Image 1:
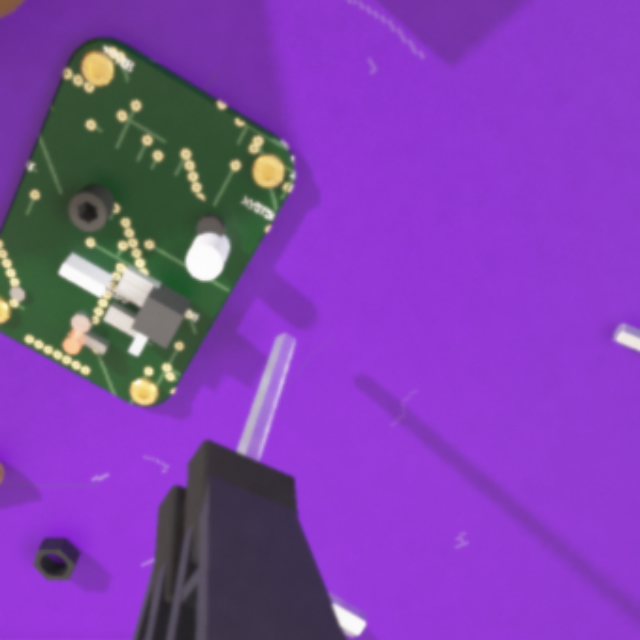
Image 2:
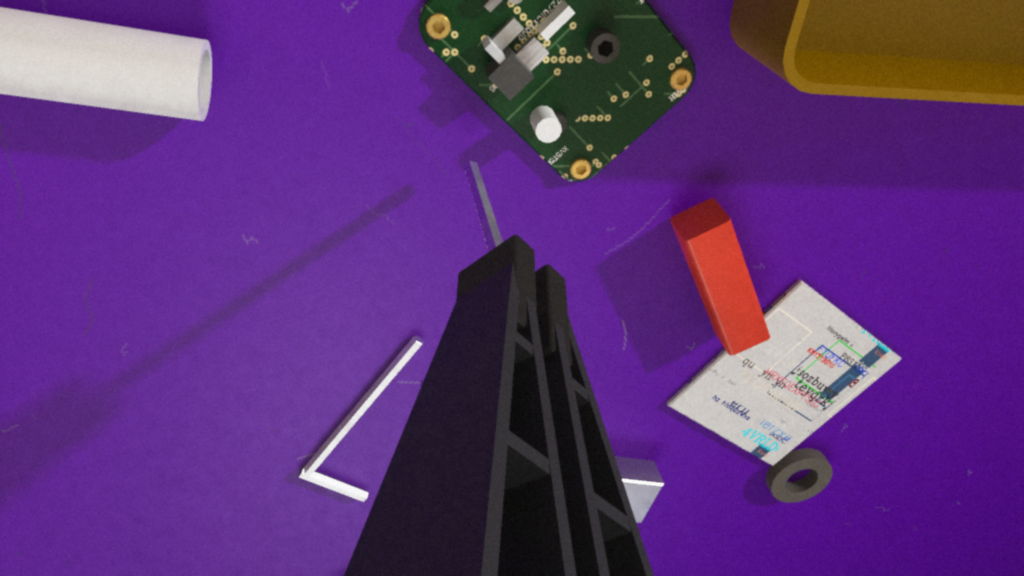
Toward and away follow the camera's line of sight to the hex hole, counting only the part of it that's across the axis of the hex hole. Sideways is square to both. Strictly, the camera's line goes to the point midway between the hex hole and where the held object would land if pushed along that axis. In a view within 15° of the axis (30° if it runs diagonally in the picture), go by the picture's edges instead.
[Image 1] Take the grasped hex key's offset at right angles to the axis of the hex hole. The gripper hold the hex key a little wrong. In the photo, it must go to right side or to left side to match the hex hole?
Left side

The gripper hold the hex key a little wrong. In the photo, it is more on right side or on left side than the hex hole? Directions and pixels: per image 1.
Right side

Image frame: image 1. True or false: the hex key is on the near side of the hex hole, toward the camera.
False

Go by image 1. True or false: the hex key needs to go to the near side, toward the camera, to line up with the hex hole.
True
